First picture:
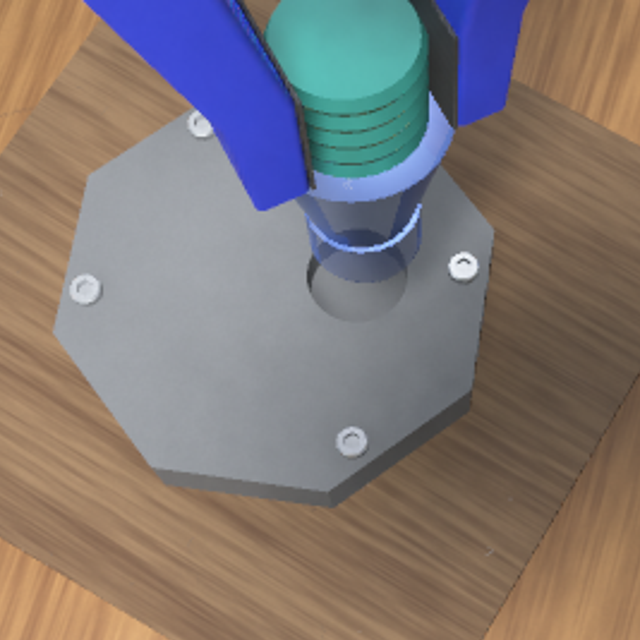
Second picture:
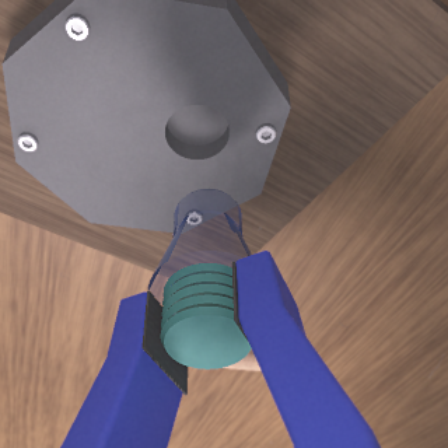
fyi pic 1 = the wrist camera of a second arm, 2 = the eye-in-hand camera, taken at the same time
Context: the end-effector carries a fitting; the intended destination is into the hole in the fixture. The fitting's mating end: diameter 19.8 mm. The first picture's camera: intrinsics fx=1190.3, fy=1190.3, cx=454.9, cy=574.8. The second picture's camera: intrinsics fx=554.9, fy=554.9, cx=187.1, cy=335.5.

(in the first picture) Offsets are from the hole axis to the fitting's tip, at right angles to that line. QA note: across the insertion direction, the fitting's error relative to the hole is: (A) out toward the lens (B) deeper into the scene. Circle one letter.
A

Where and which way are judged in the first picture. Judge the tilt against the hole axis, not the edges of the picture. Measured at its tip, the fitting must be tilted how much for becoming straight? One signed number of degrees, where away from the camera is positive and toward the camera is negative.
+6°
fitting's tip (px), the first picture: (365, 236)
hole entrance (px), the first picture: (357, 275)
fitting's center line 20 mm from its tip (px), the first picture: (358, 164)
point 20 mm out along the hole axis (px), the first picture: (349, 226)
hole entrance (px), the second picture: (197, 133)
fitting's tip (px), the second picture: (207, 215)
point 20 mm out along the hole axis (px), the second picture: (196, 177)
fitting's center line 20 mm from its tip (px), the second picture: (207, 262)
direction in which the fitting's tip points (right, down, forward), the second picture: [0.02, -0.78, 0.63]
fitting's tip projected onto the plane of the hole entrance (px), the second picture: (207, 151)
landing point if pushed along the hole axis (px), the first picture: (374, 305)

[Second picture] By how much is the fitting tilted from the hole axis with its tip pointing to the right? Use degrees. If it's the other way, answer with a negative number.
0

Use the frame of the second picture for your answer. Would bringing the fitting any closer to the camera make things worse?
No

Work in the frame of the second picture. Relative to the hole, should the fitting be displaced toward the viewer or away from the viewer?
Toward the viewer
